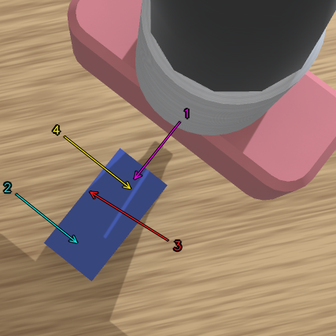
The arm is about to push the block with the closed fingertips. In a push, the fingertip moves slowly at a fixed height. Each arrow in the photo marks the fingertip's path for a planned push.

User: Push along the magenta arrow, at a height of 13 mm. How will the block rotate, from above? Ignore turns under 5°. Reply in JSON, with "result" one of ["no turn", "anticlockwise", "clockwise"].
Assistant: {"result": "no turn"}
